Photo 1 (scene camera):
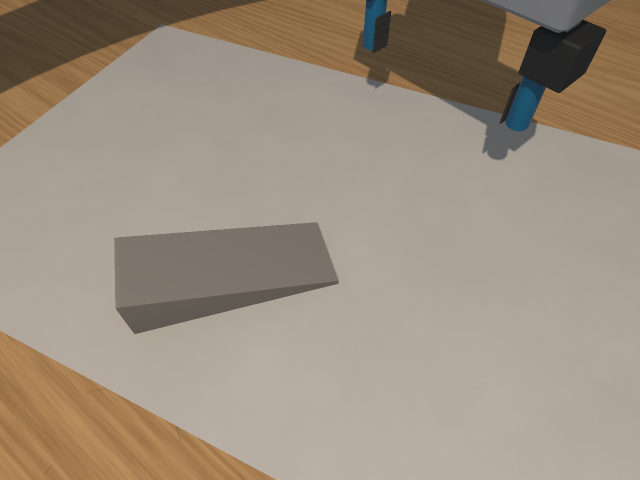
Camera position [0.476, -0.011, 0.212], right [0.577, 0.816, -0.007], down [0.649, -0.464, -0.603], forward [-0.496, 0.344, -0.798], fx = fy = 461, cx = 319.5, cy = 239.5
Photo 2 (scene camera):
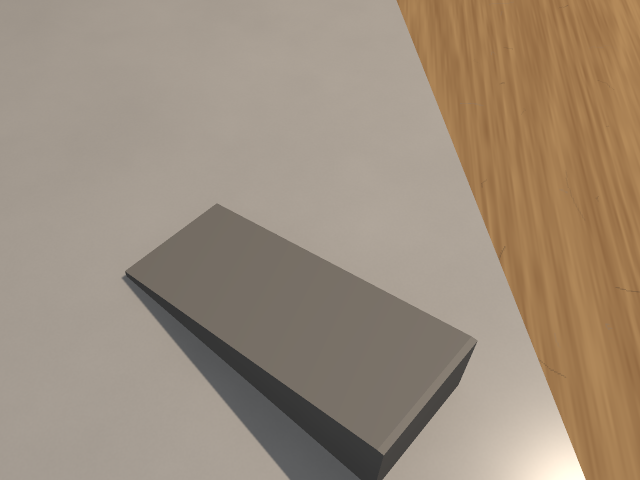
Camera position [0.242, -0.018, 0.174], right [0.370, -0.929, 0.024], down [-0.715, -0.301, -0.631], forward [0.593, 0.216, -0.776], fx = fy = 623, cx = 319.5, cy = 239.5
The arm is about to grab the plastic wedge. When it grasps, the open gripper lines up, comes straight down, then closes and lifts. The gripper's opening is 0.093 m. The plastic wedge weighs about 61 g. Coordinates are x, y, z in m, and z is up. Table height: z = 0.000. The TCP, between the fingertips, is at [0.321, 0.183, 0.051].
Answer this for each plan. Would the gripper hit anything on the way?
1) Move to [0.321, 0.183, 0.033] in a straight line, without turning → No.
